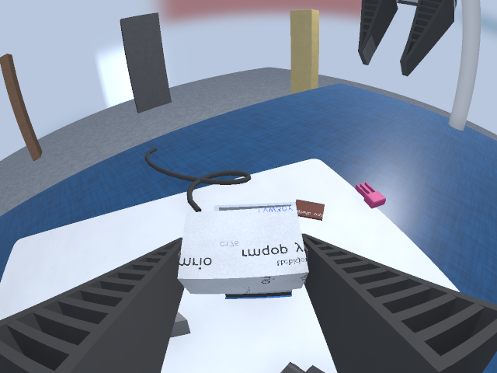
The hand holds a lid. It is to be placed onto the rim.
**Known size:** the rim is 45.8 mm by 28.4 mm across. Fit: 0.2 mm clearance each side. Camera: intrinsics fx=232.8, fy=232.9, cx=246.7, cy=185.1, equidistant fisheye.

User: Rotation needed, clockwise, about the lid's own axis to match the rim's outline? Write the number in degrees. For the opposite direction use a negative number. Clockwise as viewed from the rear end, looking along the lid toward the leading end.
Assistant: 2

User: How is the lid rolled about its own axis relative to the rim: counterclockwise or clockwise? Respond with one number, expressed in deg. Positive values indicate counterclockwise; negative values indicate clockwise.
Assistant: 2

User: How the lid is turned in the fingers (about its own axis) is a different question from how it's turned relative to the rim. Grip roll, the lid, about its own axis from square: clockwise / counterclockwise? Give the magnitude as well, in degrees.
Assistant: 0°

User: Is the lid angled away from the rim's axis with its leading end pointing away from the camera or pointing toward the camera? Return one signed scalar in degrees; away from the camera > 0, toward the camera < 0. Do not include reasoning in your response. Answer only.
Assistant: 0

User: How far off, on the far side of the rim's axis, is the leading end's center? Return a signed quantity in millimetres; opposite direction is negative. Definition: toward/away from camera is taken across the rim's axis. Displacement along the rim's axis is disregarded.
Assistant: -20.3

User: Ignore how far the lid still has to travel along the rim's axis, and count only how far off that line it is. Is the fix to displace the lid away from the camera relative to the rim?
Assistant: Yes

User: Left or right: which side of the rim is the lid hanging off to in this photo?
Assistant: left

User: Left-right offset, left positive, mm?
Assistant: 7.2 mm

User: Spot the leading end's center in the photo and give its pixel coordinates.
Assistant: (244, 261)

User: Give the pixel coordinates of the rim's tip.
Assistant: (255, 225)

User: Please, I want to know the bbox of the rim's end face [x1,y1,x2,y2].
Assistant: [209, 201, 303, 250]

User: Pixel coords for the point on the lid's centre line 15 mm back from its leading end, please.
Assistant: (242, 246)

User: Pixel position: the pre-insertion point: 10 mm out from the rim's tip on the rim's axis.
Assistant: (254, 213)

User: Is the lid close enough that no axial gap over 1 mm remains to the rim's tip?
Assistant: Yes

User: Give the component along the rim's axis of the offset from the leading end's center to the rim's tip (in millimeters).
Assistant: 0.2 mm

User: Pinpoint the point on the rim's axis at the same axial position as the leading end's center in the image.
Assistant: (255, 224)

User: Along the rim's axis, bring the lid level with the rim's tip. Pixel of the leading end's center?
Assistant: (244, 261)

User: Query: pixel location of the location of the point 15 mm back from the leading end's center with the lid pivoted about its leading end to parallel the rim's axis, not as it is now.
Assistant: (242, 246)
